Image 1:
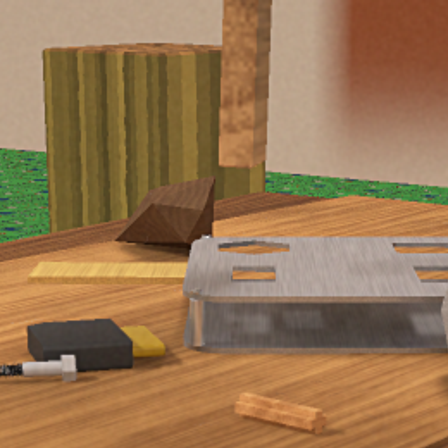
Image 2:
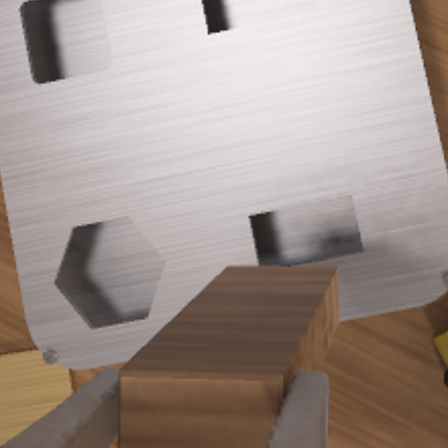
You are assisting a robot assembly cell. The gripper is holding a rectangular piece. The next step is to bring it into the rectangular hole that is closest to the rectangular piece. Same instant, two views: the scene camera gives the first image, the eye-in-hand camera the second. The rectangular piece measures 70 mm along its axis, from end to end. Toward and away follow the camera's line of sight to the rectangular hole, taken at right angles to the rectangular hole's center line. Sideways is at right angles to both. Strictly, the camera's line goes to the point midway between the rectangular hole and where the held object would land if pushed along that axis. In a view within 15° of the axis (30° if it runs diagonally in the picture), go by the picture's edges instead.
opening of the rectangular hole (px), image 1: [253, 273]
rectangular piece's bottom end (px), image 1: [242, 164]
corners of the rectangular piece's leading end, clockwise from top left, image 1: [220, 166], [235, 160], [263, 162], [250, 168]
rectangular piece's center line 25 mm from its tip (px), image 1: [244, 94]
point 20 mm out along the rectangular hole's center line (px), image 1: [253, 220]
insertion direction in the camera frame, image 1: [-0.01, 0.96, 0.27]
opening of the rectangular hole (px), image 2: [305, 233]
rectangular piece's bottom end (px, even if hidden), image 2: [283, 292]
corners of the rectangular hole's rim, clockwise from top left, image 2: [248, 215], [351, 194], [364, 252], [259, 272]
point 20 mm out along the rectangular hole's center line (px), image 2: [294, 252]
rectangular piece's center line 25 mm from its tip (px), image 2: [260, 325]
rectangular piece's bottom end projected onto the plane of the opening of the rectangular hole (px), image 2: [307, 247]
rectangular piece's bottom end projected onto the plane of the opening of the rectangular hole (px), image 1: [243, 273]

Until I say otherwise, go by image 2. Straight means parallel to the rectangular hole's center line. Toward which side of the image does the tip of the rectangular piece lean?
Right

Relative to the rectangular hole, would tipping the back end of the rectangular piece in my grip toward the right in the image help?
Yes

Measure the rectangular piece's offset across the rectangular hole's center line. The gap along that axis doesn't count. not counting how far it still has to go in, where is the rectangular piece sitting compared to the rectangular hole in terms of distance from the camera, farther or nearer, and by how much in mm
farther, 3 mm

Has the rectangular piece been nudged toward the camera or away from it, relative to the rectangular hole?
Away from it

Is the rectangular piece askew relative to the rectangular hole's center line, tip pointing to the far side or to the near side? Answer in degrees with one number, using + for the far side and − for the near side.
1.2

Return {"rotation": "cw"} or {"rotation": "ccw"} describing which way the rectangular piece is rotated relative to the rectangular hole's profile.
{"rotation": "cw"}
